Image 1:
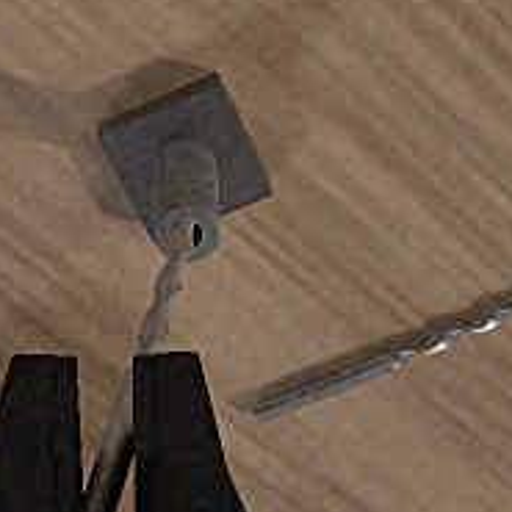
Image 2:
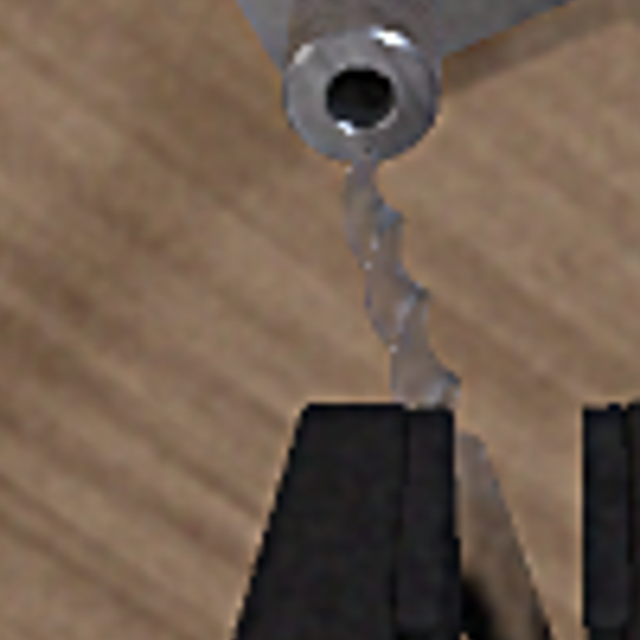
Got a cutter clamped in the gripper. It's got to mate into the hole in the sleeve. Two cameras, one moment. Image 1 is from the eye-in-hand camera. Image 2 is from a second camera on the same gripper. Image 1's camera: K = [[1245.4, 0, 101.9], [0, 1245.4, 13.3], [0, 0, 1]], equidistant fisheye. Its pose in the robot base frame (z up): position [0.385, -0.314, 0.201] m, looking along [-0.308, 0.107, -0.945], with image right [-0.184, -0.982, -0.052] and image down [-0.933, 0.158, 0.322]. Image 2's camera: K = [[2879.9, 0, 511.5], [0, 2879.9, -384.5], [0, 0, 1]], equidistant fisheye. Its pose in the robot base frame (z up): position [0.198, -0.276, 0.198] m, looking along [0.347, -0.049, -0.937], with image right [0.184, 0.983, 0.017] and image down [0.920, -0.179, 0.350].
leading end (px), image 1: (188, 224)
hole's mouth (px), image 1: (187, 234)
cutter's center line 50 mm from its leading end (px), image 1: (118, 446)
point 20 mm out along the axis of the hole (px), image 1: (188, 302)
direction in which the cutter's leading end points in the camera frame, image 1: [0.22, -0.39, 0.89]
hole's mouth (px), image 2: (360, 99)
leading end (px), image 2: (359, 176)
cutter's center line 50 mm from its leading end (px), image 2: (498, 604)
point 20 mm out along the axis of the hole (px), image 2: (350, 263)
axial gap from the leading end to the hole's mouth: 3.7 mm
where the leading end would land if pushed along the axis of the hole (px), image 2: (361, 148)
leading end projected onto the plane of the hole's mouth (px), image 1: (188, 212)
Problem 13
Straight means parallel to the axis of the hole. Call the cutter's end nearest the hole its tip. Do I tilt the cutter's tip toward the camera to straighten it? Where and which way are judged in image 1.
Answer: No.
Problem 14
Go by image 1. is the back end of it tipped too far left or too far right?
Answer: left
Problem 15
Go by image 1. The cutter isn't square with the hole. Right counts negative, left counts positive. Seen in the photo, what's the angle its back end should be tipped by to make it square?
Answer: -10°
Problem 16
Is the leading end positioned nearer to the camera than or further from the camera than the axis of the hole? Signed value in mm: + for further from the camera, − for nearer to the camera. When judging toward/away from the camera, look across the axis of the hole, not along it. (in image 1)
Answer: -3.8
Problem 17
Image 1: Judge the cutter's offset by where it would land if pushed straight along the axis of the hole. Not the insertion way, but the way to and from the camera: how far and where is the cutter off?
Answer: 3.8 mm too close to the camera
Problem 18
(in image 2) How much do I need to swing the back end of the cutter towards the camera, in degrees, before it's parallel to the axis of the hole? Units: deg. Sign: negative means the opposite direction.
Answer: -5
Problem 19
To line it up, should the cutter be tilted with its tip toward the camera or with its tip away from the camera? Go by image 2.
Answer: Tilt it 5° with its tip toward the camera.
